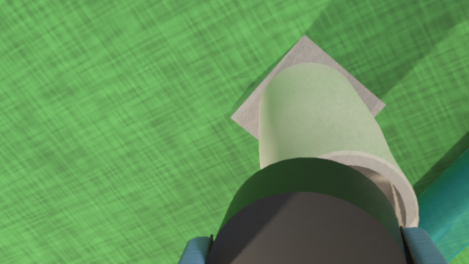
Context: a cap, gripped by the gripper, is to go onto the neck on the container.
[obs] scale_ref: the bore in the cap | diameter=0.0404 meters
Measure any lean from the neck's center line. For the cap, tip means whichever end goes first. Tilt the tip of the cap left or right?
Left
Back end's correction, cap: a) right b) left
a
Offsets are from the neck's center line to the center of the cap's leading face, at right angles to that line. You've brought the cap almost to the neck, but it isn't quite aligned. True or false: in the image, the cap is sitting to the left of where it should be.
True
